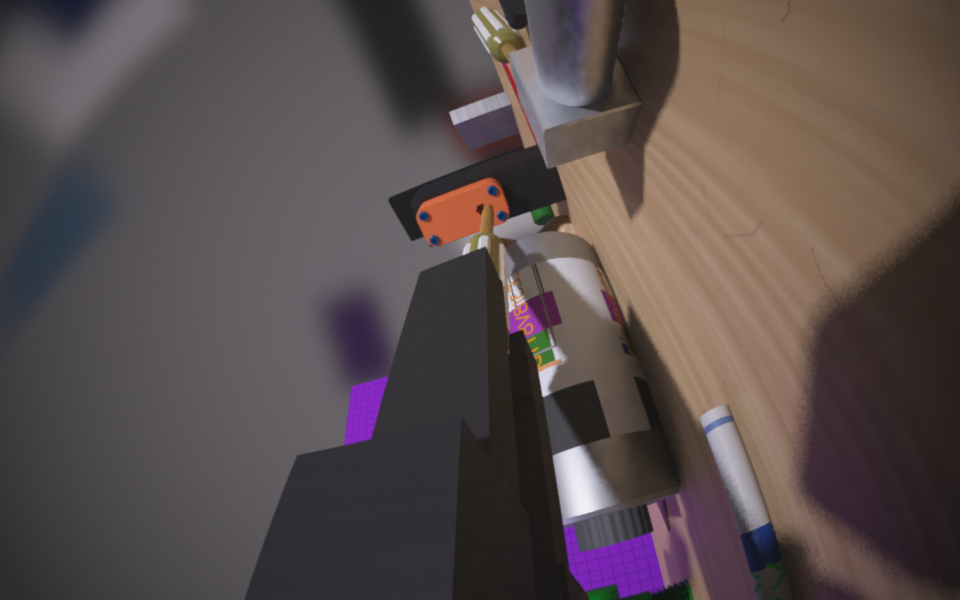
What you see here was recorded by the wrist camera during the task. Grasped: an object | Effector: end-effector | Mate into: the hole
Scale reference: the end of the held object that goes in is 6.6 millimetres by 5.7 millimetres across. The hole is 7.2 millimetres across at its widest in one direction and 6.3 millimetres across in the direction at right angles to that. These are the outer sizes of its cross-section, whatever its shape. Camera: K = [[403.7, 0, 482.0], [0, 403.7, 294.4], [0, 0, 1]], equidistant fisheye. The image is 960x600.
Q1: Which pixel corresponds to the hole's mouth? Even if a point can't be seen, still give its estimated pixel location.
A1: (482, 209)
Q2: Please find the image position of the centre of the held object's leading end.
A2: (488, 208)
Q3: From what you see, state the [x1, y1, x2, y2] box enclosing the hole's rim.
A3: [476, 204, 487, 214]
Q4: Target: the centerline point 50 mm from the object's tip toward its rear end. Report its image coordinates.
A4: (486, 237)
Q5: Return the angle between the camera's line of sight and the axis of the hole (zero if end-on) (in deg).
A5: 17 degrees
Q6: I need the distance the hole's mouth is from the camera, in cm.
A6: 25.3 cm
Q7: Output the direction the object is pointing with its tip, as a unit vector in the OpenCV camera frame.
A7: [0.03, -0.46, 0.89]
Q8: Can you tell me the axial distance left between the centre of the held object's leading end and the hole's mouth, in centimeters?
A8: 1.7 cm
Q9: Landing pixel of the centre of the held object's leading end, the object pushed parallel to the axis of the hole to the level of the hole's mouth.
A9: (488, 201)
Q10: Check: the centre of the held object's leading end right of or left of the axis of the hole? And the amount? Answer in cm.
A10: Right, 0.4 cm
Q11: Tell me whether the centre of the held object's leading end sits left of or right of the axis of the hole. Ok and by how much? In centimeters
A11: Right, 0.4 cm
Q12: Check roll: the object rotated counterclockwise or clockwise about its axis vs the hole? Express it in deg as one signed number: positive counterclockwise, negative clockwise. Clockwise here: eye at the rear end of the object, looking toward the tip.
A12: 2
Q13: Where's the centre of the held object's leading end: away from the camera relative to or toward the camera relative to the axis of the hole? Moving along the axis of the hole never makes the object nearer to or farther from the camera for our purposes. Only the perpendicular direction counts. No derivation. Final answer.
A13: Toward
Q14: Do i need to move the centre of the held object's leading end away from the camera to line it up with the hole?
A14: Yes
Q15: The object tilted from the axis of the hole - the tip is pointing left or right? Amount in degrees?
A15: Right, 2 degrees
